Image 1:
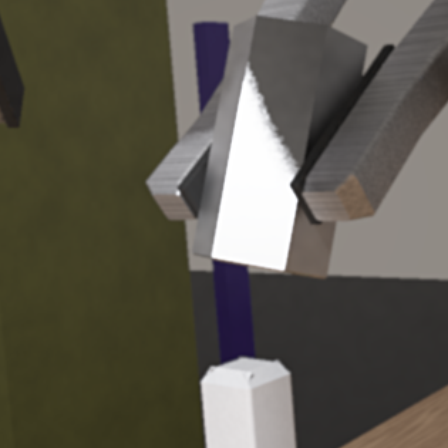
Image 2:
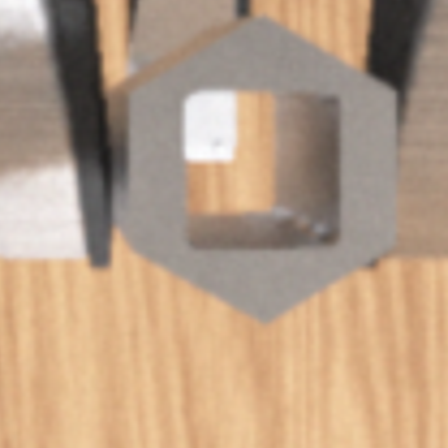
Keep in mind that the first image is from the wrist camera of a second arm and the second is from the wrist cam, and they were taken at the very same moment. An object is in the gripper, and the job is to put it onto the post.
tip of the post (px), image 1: (244, 364)
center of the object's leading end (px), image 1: (258, 266)
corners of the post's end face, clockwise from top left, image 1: (206, 368), (242, 355), (282, 361), (247, 374)
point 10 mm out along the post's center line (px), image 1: (239, 296)
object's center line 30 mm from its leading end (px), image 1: (295, 59)
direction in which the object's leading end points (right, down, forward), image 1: [-0.18, 0.98, -0.05]
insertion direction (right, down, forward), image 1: [0.08, 0.99, 0.09]
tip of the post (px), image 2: (180, 114)
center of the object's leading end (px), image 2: (212, 151)
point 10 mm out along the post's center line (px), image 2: (176, 148)
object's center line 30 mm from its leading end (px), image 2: (257, 169)
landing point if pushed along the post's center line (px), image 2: (214, 101)
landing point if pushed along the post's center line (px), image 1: (265, 364)
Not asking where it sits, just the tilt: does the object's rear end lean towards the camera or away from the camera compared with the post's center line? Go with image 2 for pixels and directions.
towards
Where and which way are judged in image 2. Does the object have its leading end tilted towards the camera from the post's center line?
no
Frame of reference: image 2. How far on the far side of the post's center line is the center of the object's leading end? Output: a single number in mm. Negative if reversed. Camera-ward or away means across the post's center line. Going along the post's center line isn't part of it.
-1.3
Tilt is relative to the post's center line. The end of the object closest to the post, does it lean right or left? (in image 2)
It leans left.
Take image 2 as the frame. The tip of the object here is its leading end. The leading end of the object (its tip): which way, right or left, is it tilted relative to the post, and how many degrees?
Left, 5°
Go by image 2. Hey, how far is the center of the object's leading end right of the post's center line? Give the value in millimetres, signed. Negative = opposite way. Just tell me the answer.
2.9
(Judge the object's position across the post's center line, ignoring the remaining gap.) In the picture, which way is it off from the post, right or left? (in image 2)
right
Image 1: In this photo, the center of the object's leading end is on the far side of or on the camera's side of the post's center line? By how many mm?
camera's side, 1.1 mm
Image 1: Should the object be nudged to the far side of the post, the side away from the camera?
Yes
